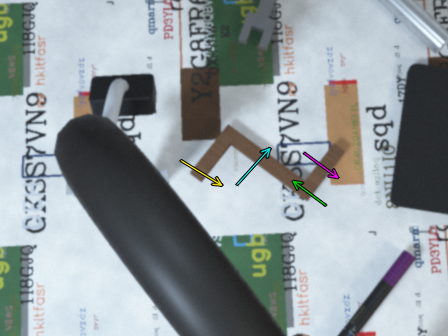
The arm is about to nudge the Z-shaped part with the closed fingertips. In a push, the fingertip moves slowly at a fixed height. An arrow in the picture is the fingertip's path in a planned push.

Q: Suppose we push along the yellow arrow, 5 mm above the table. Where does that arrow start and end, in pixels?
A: From (181, 160) to (221, 185)

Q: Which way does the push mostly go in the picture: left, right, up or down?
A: right

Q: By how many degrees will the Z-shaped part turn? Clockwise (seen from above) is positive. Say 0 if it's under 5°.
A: -15
